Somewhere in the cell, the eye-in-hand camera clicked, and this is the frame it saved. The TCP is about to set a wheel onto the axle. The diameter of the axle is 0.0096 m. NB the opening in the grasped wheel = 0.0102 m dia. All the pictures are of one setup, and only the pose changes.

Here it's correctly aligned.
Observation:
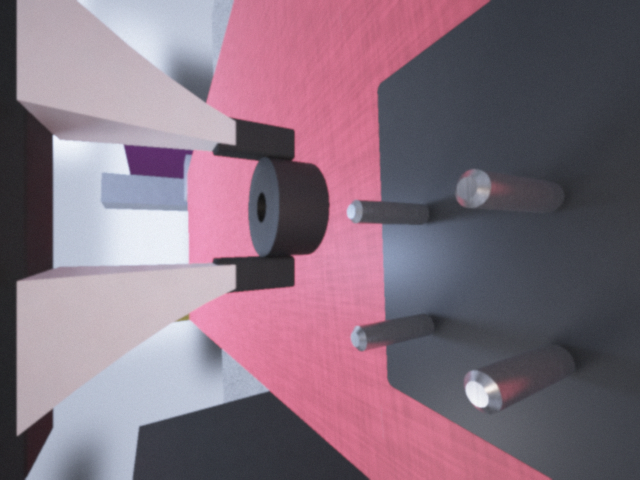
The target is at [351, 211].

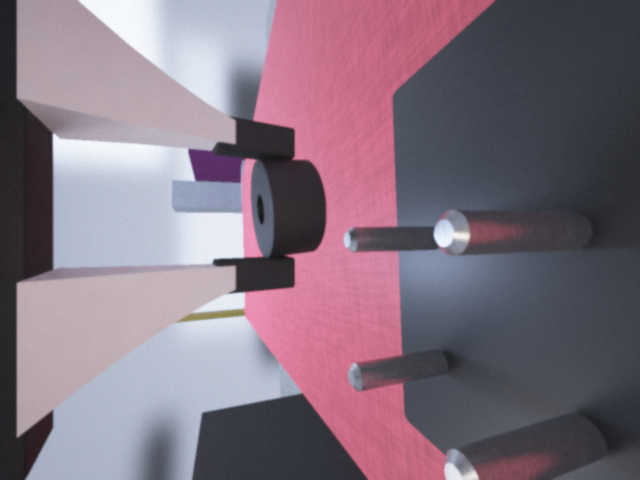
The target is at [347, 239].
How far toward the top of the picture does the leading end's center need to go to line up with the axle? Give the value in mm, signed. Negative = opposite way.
-12
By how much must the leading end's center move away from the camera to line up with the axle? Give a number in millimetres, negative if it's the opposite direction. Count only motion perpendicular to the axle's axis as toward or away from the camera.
-3
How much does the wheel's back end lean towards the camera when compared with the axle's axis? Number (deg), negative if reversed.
5
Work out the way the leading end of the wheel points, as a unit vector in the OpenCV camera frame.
[0.91, -0.10, 0.40]

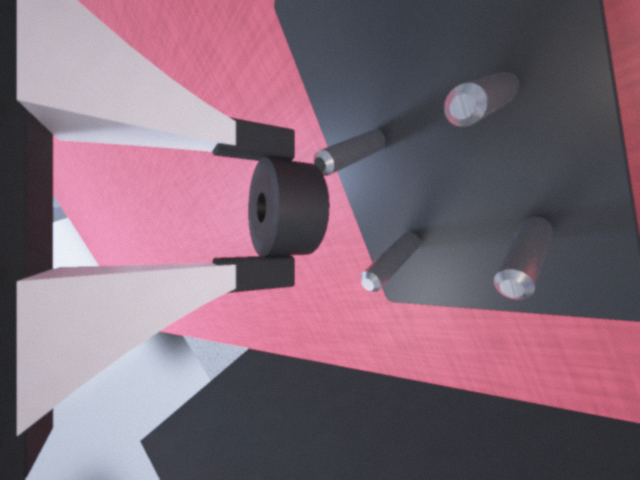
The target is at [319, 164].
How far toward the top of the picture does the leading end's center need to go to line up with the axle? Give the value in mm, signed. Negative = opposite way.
12
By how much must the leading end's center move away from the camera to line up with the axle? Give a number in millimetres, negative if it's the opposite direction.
-7
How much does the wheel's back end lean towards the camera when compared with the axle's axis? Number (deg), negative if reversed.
-12
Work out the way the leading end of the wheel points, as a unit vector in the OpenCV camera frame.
[0.87, 0.00, 0.49]

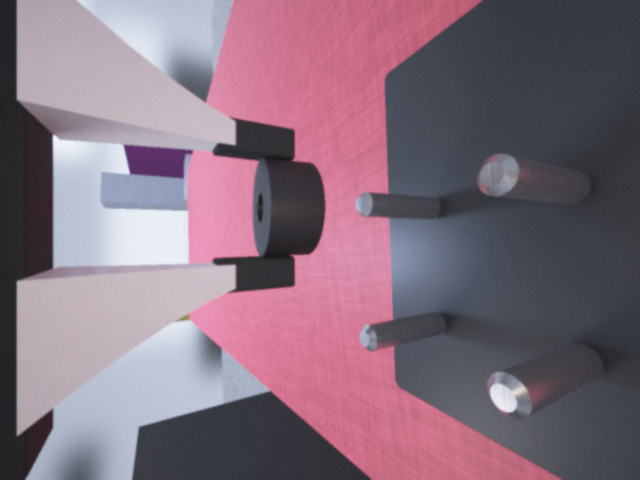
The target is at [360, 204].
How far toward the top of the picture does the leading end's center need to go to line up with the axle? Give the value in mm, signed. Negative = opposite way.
3
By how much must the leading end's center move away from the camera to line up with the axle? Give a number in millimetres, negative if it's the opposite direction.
-5
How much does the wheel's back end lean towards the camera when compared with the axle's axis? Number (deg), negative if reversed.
-7
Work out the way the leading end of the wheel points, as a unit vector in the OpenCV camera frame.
[0.93, -0.01, 0.38]

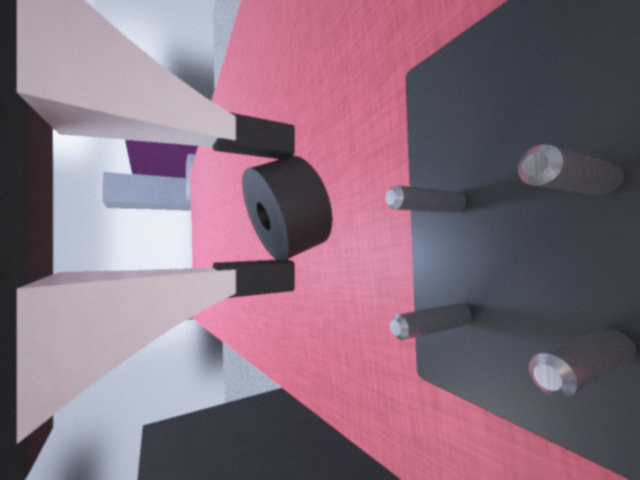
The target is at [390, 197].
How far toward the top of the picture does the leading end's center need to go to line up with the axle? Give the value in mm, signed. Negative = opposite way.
3
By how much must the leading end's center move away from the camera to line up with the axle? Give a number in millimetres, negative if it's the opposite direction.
-9
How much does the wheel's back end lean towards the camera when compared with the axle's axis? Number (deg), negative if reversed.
3
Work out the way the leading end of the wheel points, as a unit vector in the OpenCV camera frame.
[0.81, -0.36, 0.46]

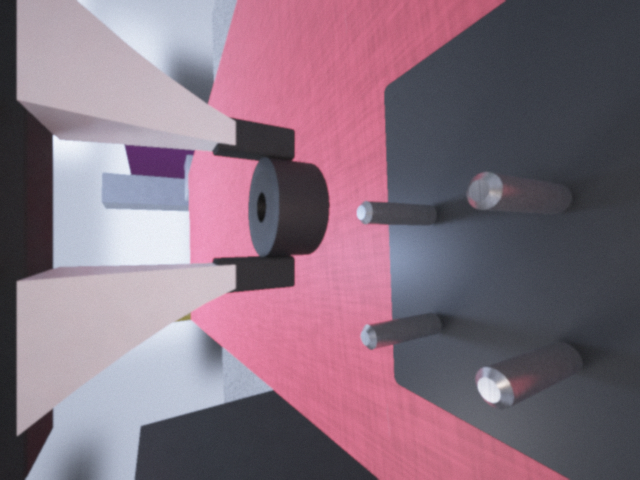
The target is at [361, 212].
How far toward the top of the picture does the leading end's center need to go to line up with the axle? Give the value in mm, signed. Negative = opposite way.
0
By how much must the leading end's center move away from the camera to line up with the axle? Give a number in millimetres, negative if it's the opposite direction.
0
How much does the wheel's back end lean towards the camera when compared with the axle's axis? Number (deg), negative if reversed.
0
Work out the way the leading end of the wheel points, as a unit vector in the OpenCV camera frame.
[0.87, 0.00, 0.49]

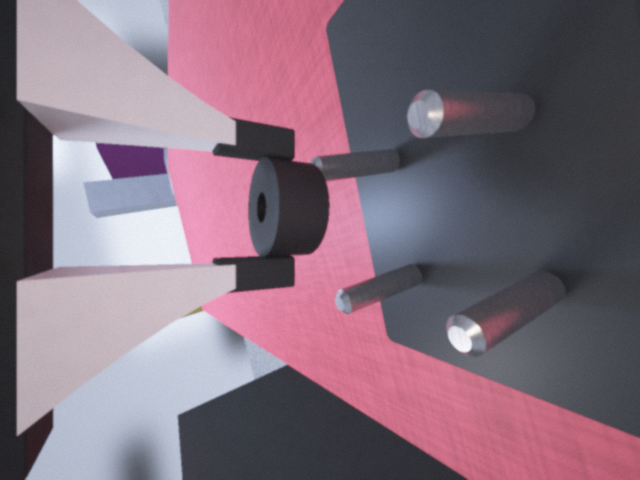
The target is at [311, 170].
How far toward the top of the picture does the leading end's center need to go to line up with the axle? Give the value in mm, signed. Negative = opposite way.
14
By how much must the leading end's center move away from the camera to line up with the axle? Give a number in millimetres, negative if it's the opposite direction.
-1
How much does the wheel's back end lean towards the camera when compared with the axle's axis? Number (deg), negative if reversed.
-1
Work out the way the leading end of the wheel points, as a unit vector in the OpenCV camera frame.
[0.87, 0.00, 0.49]

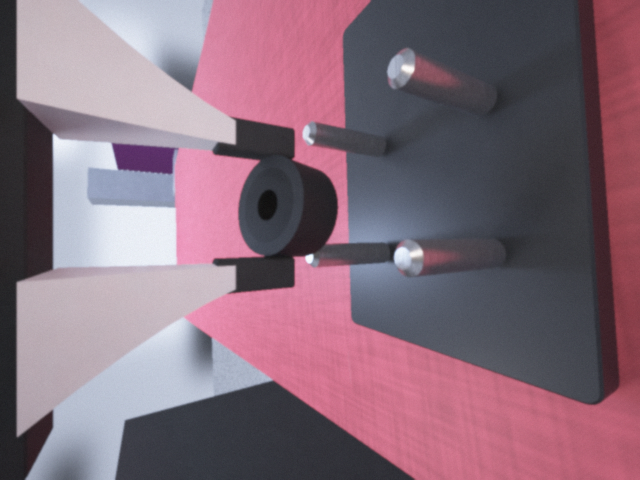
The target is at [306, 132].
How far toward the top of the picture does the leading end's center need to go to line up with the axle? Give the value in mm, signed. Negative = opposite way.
30
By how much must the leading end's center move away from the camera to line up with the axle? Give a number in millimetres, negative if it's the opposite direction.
16
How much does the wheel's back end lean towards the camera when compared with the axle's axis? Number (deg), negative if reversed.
17
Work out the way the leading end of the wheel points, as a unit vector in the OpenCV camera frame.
[0.65, 0.08, 0.75]
